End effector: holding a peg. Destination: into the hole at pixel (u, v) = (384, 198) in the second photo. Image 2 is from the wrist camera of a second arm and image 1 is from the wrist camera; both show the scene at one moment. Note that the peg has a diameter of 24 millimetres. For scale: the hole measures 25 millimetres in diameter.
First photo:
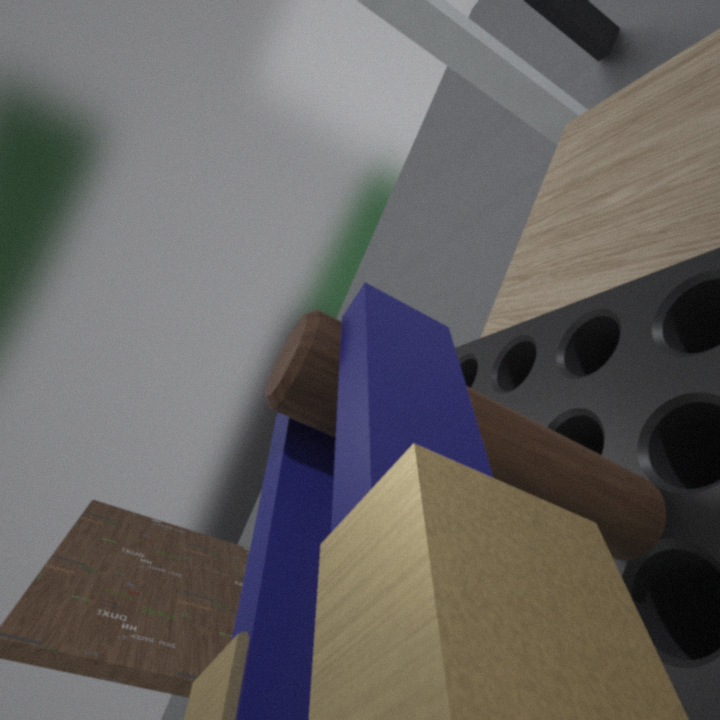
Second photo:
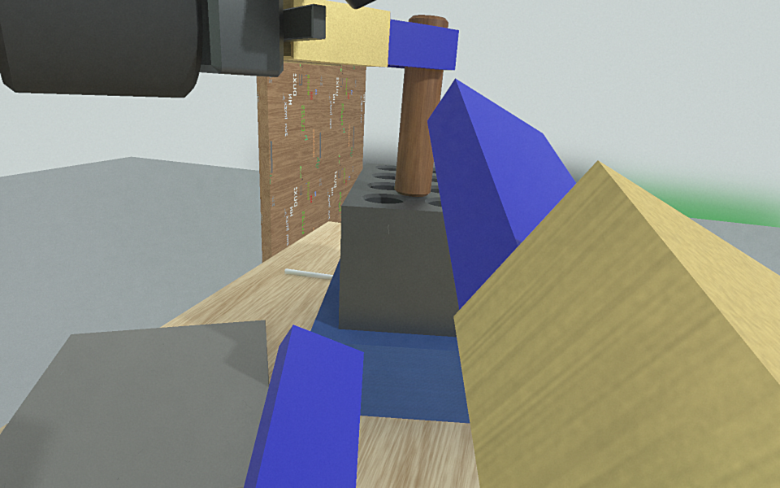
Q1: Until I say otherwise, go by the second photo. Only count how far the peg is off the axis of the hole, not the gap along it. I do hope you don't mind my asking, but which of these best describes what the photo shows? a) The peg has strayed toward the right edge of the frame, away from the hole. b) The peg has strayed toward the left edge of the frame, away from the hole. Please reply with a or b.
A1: a
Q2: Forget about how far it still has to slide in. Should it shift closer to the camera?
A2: Yes
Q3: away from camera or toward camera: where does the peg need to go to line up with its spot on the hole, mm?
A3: toward camera, 13 mm
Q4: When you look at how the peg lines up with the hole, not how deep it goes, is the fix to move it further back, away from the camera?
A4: No
